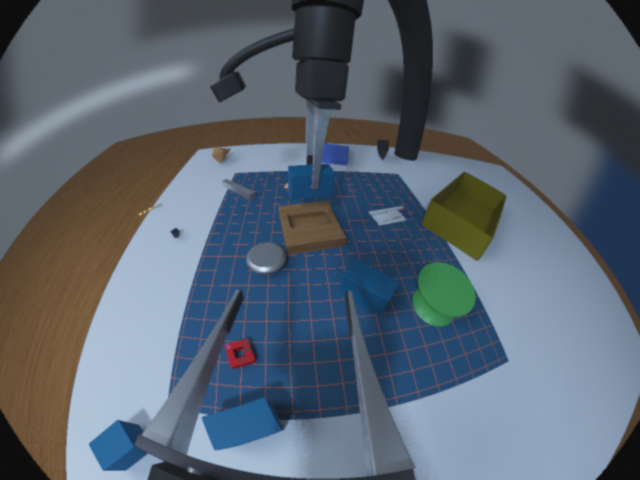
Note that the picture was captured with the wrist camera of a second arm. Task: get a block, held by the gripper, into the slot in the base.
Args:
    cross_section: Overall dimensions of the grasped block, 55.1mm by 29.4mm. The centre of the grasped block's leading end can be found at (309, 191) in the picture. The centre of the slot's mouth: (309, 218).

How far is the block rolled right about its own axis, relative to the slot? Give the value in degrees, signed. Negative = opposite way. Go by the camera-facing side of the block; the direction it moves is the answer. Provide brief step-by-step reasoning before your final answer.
Across its lower end, its midline runs from (289, 193) to (329, 190)
Matched to the slot, that would run from (289, 193) to (329, 190)
So it's rolled about 0°
Answer: 0
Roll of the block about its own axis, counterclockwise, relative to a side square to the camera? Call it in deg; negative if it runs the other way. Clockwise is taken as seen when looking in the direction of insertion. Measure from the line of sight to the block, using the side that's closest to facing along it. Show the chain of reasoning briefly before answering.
Across its lower end, its midline runs from (289, 193) to (329, 190)
Square to the camera, that would run from (289, 190) to (330, 193)
So it's rolled about 15° counterclockwise
Answer: 15
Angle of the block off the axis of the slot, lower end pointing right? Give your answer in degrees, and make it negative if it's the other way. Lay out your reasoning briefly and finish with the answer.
Lower end at (309, 191)
30 mm back along its center line: (311, 171)
If it were straight, that would be at (310, 171)
The difference has a component of 0.5 px right
At about 0.8 px/mm, that's 0.5 / 0.8 = 0.6 mm
Its back end leans asin(0.6 / 30) = 1° that way, so its lower end points left
Answer: -1
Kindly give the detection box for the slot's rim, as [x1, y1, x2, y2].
[288, 209, 332, 227]
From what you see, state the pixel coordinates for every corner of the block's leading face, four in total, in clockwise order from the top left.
(287, 187), (326, 185), (333, 196), (291, 199)
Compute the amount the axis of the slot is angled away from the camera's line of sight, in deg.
52
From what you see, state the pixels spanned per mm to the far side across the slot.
0.4
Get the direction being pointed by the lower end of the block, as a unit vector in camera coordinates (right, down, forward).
[-0.08, 0.75, 0.66]
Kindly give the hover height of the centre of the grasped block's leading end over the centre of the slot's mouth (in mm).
44.0
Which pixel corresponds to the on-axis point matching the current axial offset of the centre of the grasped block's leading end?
(310, 191)
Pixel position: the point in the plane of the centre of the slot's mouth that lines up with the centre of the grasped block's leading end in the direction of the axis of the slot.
(309, 218)
